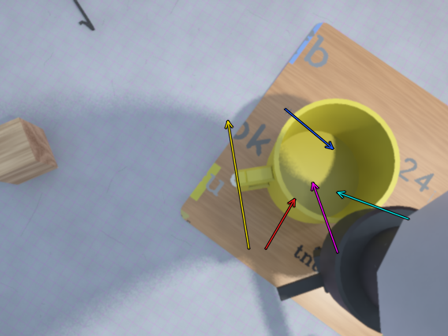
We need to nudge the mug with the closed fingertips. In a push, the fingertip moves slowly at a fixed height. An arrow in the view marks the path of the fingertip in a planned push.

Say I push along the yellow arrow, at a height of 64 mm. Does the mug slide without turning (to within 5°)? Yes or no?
No
